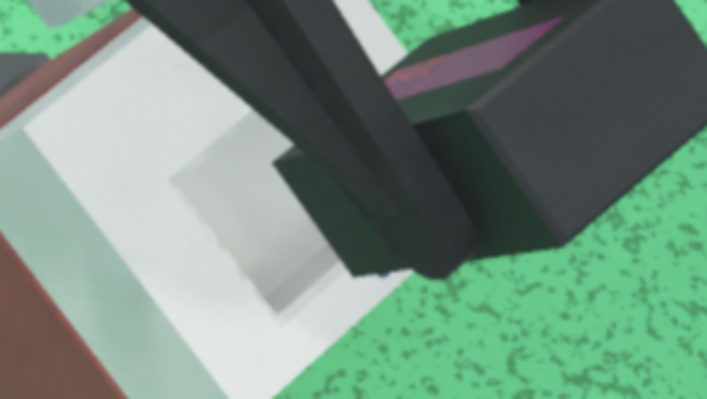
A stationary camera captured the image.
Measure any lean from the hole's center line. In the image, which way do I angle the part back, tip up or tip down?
Tip down

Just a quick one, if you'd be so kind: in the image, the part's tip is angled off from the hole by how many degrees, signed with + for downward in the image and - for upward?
-3°

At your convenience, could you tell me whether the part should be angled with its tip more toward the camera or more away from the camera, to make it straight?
Toward

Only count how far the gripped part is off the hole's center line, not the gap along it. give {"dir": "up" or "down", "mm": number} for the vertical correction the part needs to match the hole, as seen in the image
{"dir": "up", "mm": 0.7}

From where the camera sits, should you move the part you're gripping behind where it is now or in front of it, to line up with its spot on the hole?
Behind
